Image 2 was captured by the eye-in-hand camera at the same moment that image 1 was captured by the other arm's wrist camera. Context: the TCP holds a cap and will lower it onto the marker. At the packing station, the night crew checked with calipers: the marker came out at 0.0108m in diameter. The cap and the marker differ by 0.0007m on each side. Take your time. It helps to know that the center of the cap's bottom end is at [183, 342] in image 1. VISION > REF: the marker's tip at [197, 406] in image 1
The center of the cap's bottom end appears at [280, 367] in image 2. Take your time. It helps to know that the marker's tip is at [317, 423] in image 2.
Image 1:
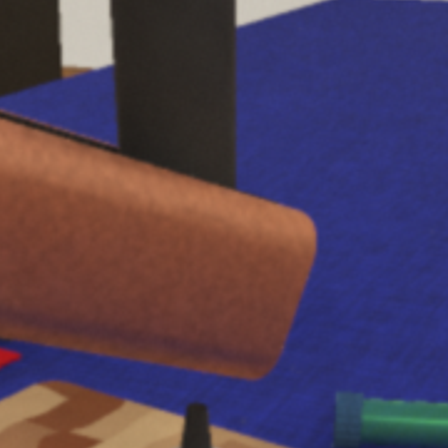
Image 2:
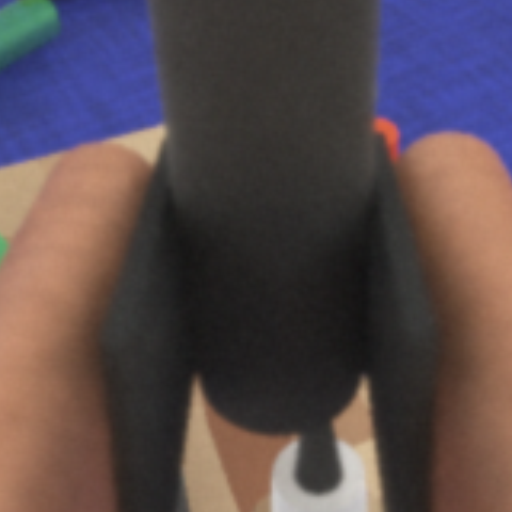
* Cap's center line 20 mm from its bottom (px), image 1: [179, 207]
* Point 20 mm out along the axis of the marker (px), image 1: [199, 275]
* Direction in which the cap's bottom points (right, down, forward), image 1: [0.03, 0.84, 0.54]
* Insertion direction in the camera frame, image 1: [-0.01, 0.87, 0.50]
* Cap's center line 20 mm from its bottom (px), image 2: [273, 221]
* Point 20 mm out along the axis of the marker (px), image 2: [312, 285]
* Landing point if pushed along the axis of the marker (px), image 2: [283, 426]
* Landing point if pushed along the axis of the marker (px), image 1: [182, 399]
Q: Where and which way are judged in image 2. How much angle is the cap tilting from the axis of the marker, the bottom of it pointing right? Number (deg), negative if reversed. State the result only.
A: -1
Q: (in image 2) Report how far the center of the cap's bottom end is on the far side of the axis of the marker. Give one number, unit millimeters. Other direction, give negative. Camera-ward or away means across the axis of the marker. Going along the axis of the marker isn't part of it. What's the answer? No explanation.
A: 0
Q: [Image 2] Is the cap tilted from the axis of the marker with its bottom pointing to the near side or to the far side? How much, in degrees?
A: Far side, 3°
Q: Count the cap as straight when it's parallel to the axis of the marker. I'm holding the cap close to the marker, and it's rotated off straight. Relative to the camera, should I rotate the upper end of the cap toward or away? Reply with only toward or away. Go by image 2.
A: away
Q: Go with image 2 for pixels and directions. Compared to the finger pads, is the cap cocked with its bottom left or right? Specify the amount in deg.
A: 0°
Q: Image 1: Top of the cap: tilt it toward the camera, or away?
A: Away
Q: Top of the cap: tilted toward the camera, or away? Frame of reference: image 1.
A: Toward
